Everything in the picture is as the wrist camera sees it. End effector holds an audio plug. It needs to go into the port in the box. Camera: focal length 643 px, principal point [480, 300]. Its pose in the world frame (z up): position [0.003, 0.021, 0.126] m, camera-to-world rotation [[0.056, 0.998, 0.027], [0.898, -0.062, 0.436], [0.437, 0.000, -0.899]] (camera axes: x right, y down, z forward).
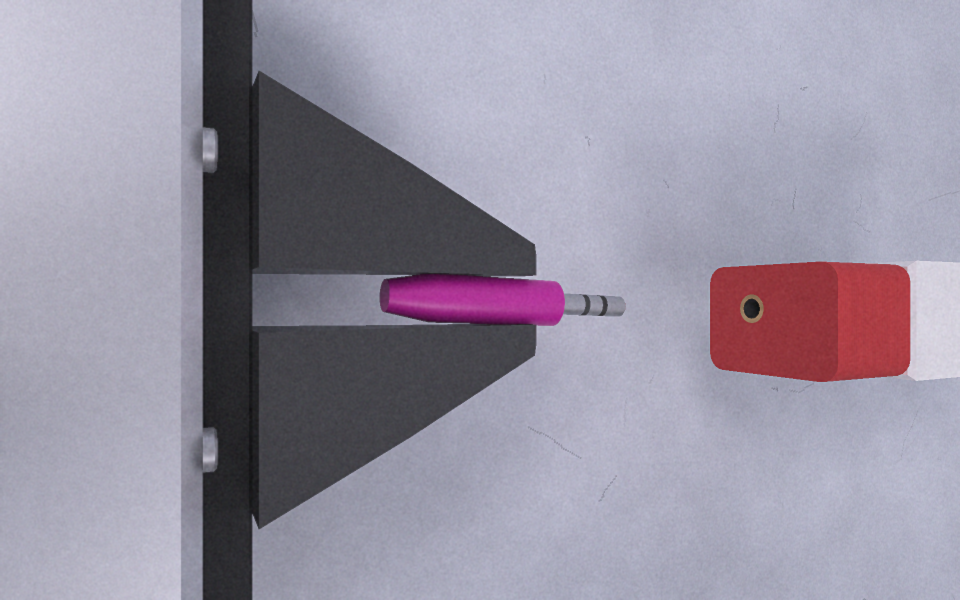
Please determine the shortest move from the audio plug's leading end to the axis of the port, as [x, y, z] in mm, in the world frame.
[0.5, 0.0, 0.0]
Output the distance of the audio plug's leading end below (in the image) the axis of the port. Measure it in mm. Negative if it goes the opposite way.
-1
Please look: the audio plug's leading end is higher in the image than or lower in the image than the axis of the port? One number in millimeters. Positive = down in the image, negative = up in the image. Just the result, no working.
-1
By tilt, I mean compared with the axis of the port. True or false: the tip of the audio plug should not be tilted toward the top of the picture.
False
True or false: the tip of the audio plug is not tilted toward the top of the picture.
True
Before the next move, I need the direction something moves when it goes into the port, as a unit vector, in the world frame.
[0.06, 1.00, 0.00]
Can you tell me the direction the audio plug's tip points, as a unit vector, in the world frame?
[0.10, 0.99, 0.00]
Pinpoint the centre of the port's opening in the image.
[751, 308]
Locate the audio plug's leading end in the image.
[621, 306]
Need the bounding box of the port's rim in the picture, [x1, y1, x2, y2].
[743, 298, 760, 318]
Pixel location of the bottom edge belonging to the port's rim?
[751, 318]
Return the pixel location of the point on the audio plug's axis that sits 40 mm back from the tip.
[400, 296]
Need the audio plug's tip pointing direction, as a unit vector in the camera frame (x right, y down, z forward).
[0.90, 0.04, 0.44]
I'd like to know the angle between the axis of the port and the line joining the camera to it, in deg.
41°
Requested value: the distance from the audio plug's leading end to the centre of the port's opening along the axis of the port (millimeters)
32 mm
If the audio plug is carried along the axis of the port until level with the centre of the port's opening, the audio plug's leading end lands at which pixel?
[751, 305]
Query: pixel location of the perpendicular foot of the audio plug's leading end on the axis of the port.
[621, 309]
